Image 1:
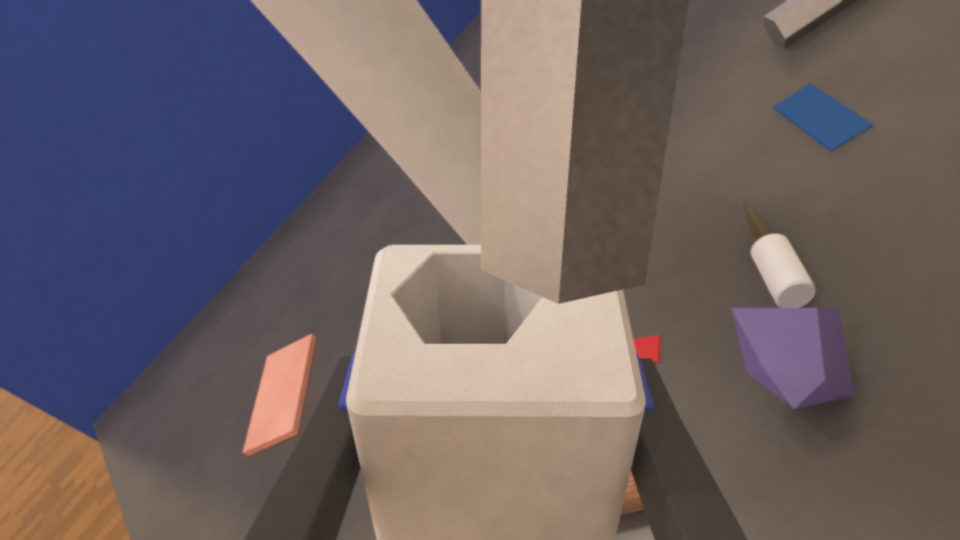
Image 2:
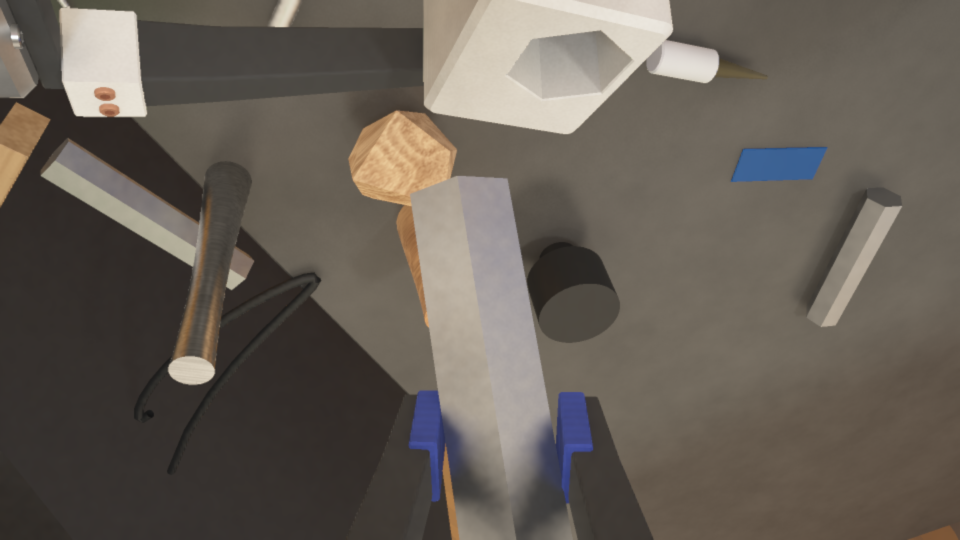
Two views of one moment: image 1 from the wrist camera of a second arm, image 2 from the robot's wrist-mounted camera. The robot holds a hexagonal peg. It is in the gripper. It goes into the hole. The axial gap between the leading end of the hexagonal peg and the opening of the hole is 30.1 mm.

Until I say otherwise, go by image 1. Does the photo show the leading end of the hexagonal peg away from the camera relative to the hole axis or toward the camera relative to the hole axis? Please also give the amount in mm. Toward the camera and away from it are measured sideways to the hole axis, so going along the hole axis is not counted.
Toward, 22.9 mm
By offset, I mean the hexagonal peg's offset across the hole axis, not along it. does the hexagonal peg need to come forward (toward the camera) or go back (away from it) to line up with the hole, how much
back, 22.9 mm
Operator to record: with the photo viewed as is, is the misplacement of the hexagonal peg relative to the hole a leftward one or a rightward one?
Rightward
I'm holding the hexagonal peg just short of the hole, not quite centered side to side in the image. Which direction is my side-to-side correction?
Leftward.
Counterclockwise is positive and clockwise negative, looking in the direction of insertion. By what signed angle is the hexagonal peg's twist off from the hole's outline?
+22°
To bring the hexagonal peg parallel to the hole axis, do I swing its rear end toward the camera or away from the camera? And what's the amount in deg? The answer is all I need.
Toward, 8°
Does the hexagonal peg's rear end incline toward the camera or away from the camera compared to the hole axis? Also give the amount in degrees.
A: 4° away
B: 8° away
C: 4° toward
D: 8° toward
B
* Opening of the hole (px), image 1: (467, 294)
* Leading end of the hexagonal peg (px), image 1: (564, 252)
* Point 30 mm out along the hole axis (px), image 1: (463, 167)
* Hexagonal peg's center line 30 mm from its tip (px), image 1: (580, 45)
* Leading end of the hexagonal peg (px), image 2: (460, 195)
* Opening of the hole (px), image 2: (569, 68)
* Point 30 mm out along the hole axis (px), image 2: (577, 181)
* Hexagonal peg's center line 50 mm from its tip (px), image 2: (494, 405)
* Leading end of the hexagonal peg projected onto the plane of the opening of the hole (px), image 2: (458, 86)
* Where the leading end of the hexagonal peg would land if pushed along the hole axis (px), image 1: (553, 384)
